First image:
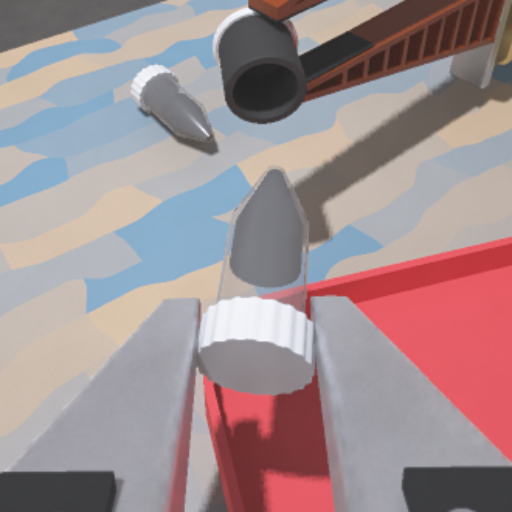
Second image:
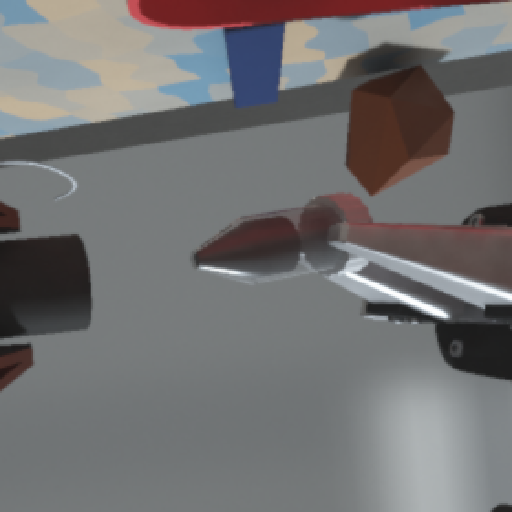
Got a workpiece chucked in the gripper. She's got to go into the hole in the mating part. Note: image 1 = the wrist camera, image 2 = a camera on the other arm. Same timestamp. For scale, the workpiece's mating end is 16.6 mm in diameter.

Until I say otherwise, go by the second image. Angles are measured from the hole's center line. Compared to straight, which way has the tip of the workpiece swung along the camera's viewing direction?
Toward the camera
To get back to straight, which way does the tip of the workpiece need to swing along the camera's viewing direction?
Away from the camera
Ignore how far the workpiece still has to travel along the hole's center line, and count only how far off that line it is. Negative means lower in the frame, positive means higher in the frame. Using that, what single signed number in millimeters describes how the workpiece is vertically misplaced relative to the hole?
+3 mm
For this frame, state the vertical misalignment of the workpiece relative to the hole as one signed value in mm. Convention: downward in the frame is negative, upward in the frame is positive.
+3 mm
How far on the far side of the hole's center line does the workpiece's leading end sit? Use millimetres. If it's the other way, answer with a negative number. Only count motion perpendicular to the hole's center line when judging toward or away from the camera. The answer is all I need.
2
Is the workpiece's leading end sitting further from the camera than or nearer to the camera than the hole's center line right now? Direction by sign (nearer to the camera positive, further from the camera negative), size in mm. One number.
-2
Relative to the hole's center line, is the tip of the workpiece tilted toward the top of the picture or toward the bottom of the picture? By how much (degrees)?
4° down
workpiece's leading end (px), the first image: (275,171)
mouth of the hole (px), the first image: (266,91)
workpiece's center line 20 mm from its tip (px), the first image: (267,244)
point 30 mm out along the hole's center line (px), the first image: (284,170)
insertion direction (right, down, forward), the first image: [-0.11, -0.62, 0.78]
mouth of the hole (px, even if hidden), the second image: (82,281)
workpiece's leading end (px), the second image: (195,260)
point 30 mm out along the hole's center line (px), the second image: (208,269)
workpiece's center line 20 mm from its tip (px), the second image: (264,247)
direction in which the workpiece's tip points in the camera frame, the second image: [-0.89, 0.17, -0.43]
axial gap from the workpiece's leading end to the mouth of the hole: 27 mm
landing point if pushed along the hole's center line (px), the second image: (80,270)
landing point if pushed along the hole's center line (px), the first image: (260,100)
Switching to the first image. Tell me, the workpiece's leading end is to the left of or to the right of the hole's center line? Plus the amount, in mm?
2 mm left
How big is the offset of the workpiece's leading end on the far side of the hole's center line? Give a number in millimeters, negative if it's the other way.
2
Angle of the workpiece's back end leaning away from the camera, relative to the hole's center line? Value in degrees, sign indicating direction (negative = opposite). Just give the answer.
2
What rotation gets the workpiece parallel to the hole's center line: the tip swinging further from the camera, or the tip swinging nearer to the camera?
further
